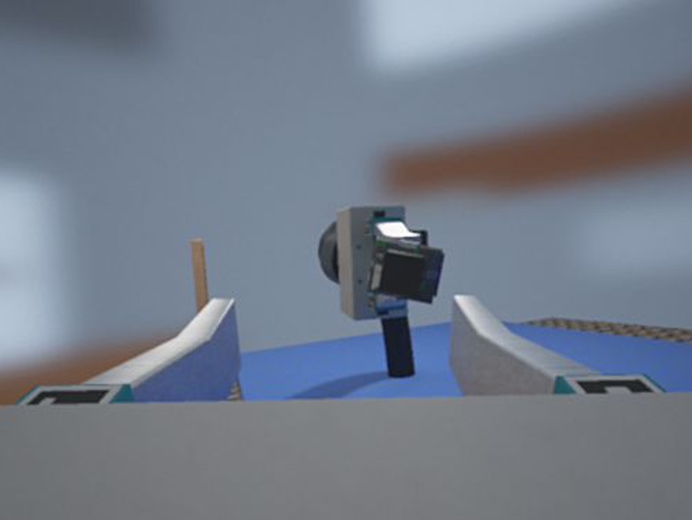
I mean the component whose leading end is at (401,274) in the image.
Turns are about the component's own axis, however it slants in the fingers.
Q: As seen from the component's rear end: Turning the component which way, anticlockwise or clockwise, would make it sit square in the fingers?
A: clockwise
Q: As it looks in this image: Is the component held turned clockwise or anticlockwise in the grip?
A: clockwise
